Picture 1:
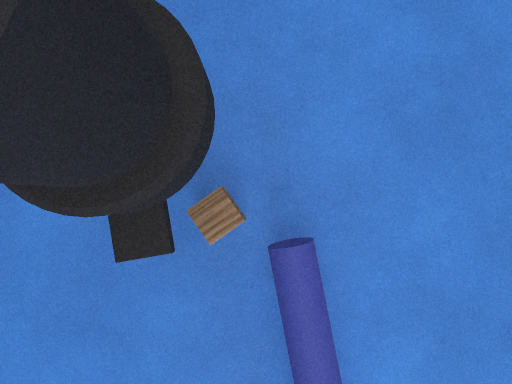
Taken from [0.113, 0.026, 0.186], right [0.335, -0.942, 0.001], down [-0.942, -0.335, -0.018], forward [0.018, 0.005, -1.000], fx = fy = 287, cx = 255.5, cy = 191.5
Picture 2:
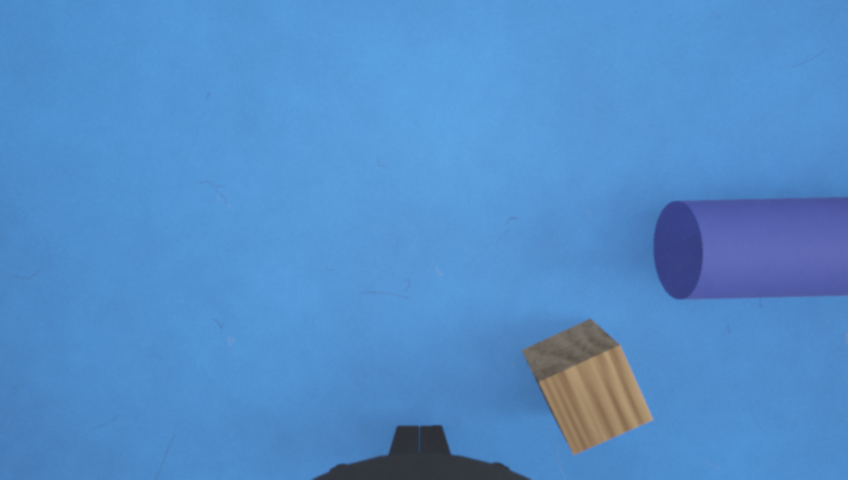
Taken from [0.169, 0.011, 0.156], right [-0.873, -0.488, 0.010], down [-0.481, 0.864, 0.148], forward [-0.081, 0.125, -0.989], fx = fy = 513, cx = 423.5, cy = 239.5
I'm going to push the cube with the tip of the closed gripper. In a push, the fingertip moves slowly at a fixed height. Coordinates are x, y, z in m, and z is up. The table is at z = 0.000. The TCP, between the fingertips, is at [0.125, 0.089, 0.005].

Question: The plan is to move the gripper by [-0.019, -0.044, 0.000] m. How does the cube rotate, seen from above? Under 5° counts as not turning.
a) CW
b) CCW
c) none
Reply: a

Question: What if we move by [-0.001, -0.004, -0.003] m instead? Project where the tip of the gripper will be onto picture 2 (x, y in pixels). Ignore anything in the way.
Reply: [427, 433]
